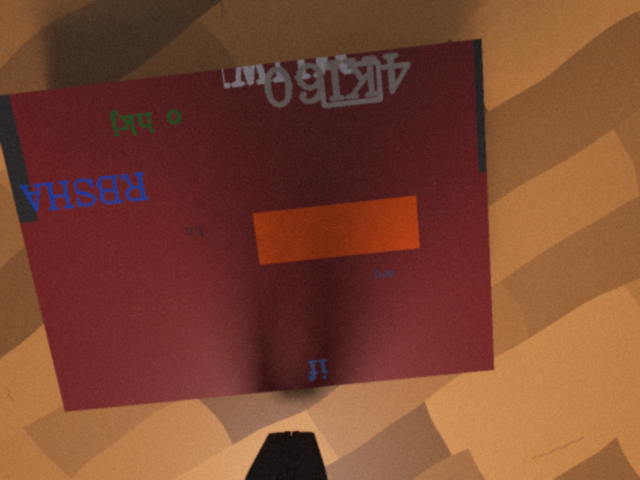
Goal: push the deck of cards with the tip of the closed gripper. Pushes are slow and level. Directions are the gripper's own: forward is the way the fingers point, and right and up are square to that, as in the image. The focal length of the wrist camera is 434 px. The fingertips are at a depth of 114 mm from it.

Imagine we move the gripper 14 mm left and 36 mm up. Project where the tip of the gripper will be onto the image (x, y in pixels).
[228, 312]

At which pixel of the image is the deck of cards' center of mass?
[262, 233]

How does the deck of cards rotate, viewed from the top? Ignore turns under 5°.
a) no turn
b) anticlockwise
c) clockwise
c
